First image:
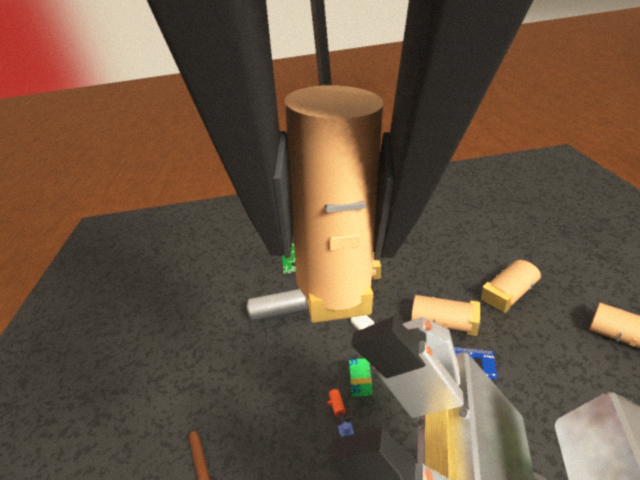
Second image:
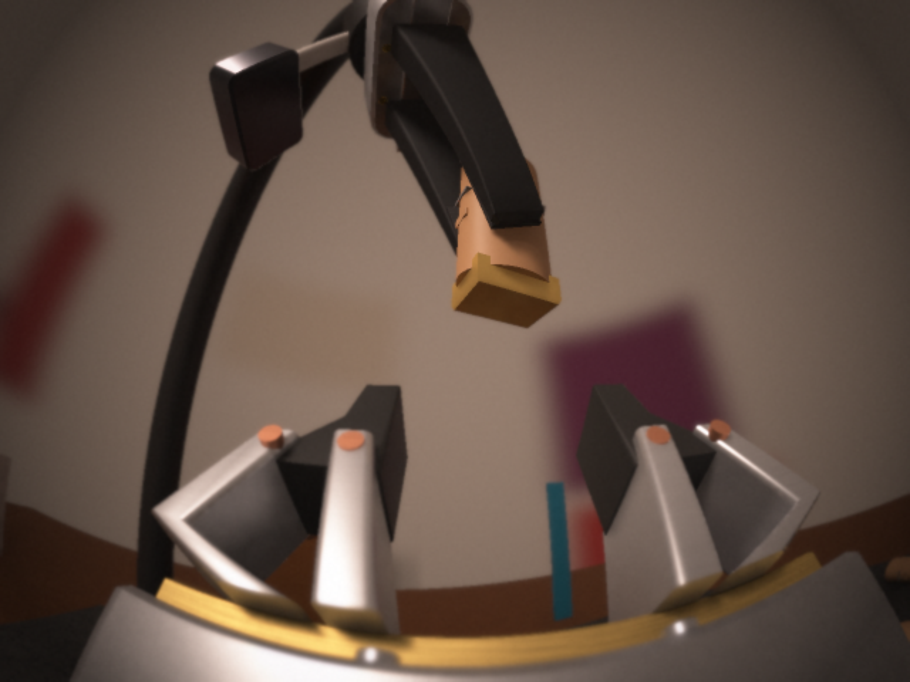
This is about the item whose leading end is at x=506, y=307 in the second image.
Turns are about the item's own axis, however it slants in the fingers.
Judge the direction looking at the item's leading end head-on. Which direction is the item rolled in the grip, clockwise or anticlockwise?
clockwise
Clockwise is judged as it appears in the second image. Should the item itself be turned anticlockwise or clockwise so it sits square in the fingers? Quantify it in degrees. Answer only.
anticlockwise, 11.9 degrees
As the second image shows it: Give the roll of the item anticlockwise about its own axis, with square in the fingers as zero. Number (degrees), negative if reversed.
-11.9
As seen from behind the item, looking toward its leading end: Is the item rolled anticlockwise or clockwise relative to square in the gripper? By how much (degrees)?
anticlockwise, 11.9 degrees
